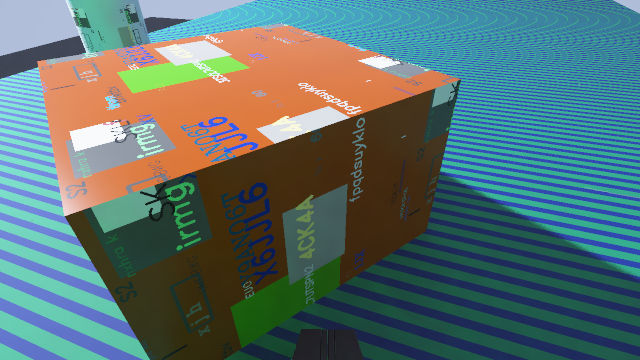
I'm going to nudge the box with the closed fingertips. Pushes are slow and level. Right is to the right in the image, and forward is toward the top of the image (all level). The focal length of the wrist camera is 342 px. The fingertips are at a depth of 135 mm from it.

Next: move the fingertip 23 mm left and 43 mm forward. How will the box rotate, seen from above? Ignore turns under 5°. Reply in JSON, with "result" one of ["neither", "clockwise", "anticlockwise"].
{"result": "neither"}
